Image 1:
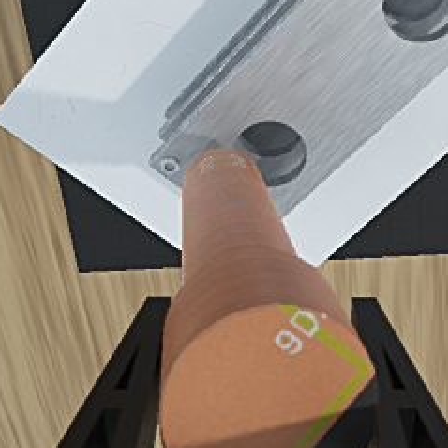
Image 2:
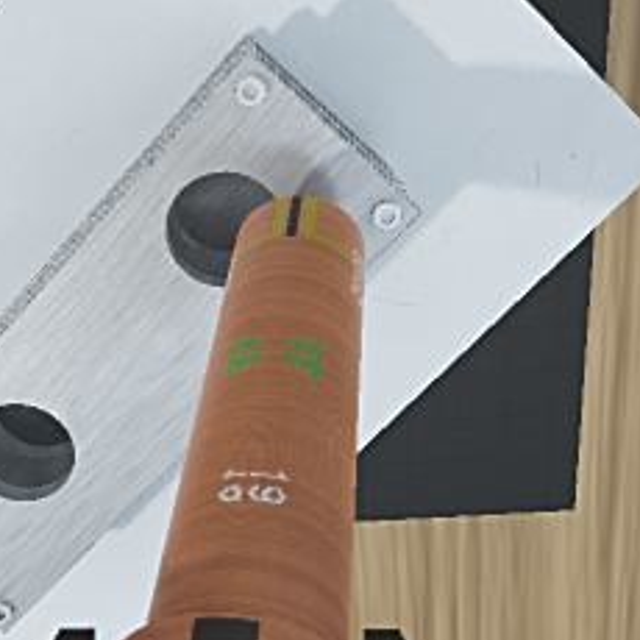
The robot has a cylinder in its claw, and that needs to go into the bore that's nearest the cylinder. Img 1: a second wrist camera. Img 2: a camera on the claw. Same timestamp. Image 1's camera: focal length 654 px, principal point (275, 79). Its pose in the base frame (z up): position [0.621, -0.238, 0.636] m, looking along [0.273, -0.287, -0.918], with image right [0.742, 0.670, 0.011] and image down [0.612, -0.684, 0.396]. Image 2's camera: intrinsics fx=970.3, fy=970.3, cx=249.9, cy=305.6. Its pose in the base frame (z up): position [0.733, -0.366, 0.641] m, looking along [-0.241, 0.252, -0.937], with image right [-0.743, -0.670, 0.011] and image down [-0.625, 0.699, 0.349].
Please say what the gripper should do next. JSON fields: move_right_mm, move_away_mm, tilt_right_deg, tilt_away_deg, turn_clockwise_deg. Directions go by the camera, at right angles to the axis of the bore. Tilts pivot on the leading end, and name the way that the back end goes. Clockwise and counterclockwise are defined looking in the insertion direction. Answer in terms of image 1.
{"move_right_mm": 14.8, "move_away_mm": -2.0, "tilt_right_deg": -6, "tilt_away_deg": 17, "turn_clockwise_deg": 0}
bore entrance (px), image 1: (269, 154)
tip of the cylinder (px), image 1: (222, 187)
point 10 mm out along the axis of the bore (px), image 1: (269, 170)
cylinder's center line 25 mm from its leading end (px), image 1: (227, 211)
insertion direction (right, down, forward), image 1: [-0.01, -0.40, 0.92]
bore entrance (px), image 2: (225, 230)
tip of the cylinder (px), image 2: (300, 251)
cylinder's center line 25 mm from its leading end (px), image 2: (289, 331)
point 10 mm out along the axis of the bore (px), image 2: (224, 244)
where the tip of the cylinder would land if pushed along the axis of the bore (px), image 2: (295, 226)
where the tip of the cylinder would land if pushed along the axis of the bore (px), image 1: (226, 157)
